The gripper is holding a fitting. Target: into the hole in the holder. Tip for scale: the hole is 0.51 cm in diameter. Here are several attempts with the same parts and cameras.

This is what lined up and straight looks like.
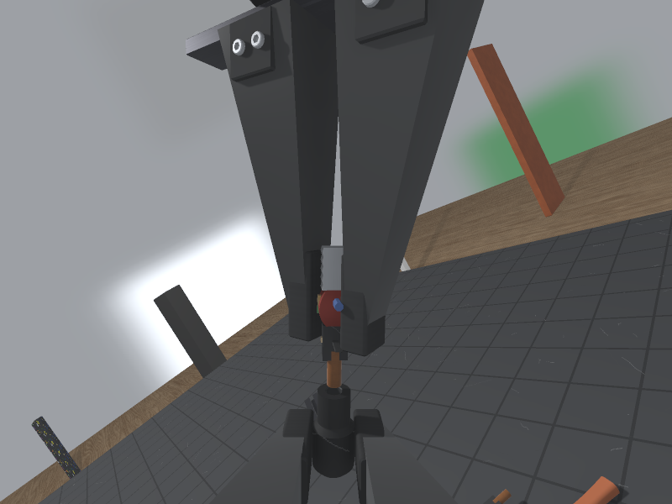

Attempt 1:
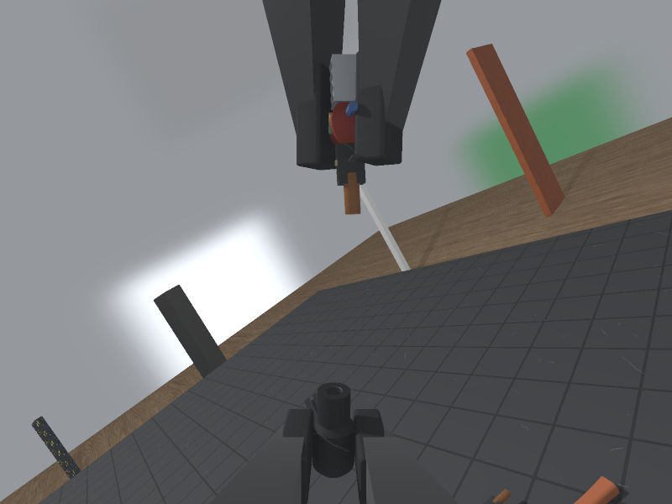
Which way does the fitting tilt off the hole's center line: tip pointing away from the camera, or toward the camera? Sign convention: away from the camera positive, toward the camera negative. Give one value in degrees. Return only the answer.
-2.2

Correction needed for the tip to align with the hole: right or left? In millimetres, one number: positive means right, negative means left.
-5

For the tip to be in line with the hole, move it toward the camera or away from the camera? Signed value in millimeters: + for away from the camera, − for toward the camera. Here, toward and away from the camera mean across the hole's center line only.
4

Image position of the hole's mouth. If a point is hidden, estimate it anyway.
x=334, y=390

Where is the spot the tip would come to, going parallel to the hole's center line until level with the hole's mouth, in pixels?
x=350, y=396

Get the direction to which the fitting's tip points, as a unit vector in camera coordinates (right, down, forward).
[0.06, 1.00, 0.05]

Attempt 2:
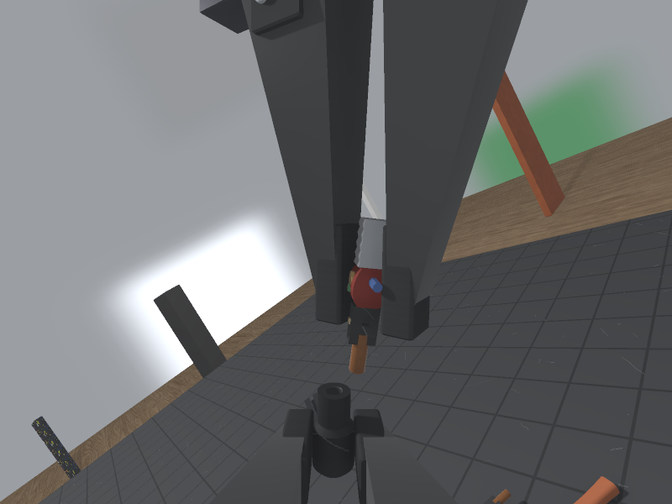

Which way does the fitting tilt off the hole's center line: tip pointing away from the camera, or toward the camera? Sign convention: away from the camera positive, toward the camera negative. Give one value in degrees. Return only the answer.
3.9

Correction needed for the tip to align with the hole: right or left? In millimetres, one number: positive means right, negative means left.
-7

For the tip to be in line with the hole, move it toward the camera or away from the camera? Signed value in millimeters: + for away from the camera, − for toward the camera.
8

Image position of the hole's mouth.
x=334, y=390

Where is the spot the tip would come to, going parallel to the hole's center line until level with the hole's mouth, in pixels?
x=356, y=405

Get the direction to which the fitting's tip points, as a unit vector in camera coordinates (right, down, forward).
[-0.12, 0.98, 0.16]

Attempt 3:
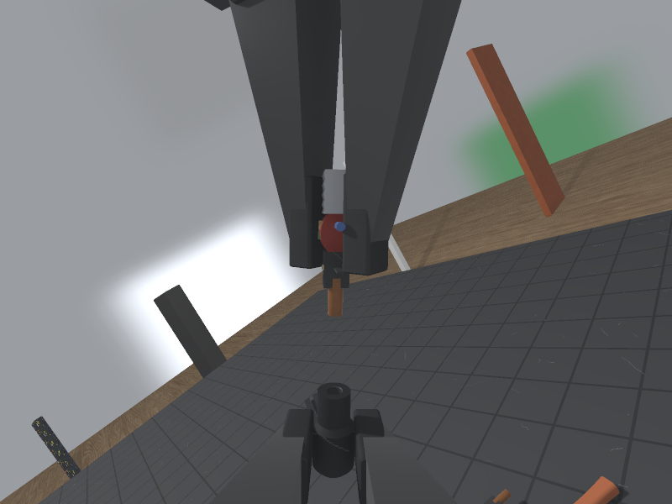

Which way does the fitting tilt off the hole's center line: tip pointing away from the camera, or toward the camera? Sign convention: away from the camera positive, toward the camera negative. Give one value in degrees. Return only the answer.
0.5

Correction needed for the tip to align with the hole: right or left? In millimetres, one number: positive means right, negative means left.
0

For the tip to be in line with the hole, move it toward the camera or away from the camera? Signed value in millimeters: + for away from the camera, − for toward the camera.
0

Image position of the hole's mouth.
x=334, y=390

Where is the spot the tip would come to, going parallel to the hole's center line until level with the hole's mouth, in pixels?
x=334, y=390

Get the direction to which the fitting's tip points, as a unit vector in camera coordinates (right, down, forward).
[-0.02, 0.99, 0.10]

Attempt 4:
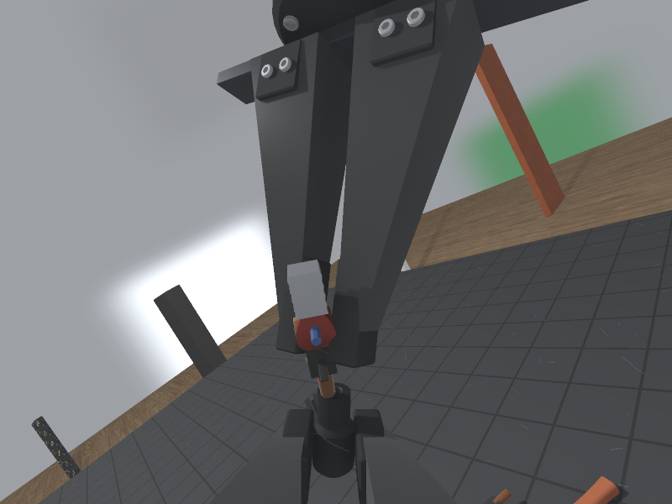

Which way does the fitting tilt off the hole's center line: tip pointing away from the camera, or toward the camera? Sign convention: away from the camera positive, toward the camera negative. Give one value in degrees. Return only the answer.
19.6

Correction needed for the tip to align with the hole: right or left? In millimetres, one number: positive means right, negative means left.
2

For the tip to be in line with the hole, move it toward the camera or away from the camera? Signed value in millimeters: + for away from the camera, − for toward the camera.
3

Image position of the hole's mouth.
x=334, y=390

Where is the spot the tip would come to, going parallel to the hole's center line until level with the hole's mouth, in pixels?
x=328, y=395

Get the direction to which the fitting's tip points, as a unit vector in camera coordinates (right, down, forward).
[0.14, 0.90, 0.42]

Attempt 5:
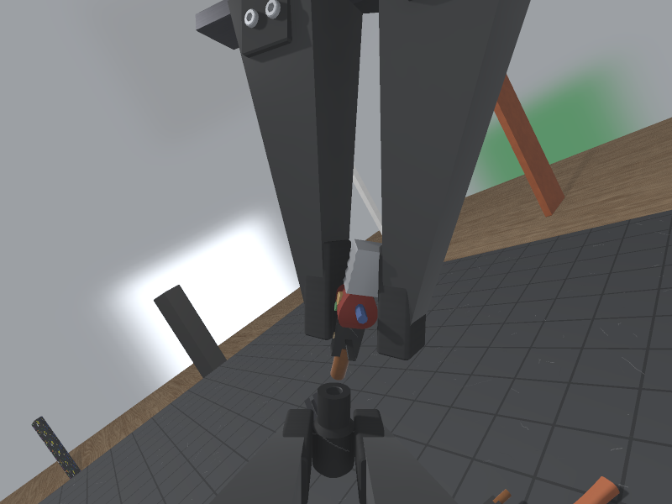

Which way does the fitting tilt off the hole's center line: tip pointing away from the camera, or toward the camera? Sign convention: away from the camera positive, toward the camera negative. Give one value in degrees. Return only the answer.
17.8

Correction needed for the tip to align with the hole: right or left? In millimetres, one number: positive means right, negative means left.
-1

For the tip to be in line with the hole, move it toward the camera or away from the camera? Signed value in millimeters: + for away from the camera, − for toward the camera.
3

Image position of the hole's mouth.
x=334, y=390

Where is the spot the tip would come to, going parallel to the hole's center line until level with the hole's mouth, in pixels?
x=337, y=394

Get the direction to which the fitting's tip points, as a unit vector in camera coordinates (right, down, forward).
[-0.19, 0.90, 0.39]

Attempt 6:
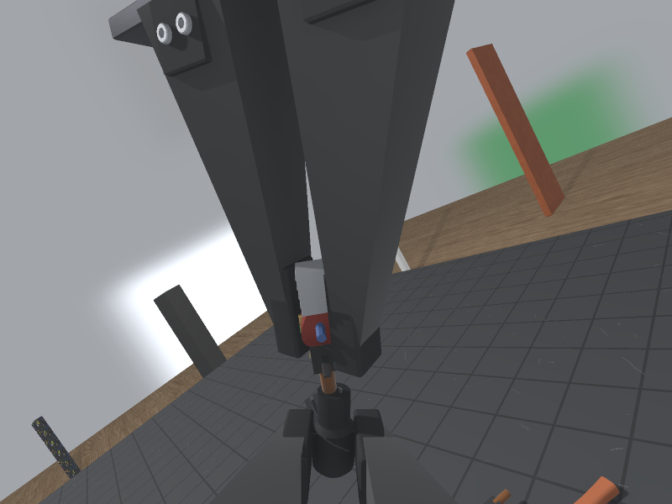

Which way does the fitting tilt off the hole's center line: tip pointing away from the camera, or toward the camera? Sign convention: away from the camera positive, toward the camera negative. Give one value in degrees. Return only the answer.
19.7

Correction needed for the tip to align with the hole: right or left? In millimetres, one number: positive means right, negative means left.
1

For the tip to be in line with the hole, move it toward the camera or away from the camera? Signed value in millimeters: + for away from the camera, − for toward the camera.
1

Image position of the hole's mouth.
x=334, y=390

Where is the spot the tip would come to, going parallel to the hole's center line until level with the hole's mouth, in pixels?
x=329, y=391

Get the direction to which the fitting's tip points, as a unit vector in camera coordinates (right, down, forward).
[0.11, 0.90, 0.42]
